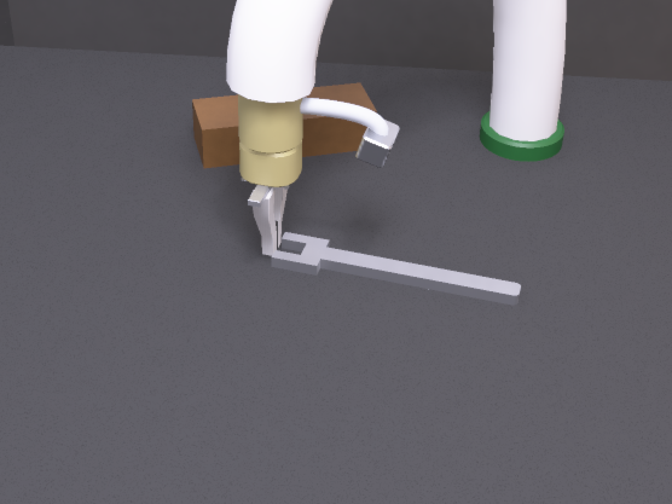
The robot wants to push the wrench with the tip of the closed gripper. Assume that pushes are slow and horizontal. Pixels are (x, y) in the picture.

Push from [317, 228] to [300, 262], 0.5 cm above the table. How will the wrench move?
It slides, and turns counterclockwise by about 20° (seen from above).
